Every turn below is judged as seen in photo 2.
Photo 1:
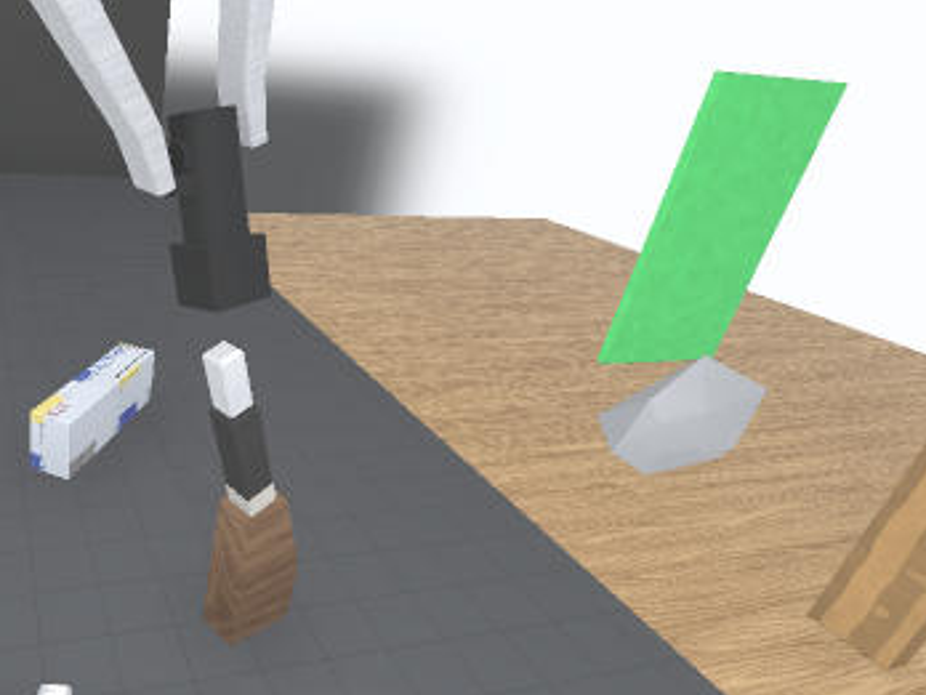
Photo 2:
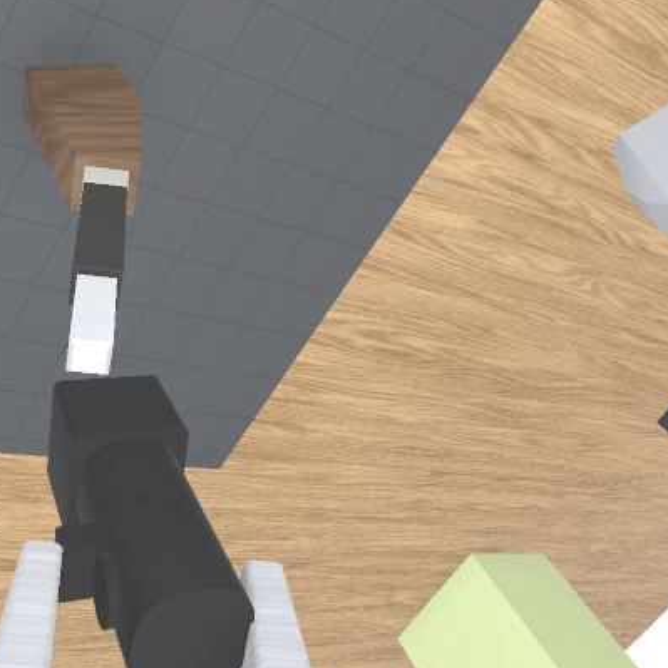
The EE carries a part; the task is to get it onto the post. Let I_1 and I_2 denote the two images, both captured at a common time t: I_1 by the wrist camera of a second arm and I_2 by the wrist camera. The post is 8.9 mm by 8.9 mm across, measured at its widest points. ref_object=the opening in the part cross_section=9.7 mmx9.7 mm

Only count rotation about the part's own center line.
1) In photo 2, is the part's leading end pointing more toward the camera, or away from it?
Away

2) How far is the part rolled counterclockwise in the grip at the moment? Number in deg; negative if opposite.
+2
